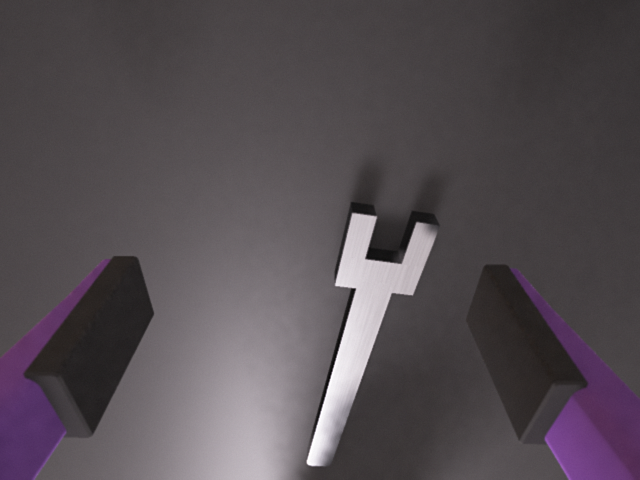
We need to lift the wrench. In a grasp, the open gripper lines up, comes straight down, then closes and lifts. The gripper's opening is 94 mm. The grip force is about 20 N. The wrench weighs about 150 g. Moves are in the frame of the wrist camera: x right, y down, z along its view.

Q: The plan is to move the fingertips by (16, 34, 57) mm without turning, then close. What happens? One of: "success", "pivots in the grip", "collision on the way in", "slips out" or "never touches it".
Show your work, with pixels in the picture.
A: Open fingertips: (242, 349) and (457, 353)
Their height above the table: 4 mm
Way in: clear.
The fingers overlap it by 4 mm from their tips.
Width at the pads: 15 mm
Once gripped, the pads press on it head-on.
Weight: about 150 g
Center of mass: (350, 356), 3 mm horizontally from the middle of where it's gripped
The pads can hold that.
Answer: success

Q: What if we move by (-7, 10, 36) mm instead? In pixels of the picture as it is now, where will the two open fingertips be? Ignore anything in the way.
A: (171, 301) and (416, 306)
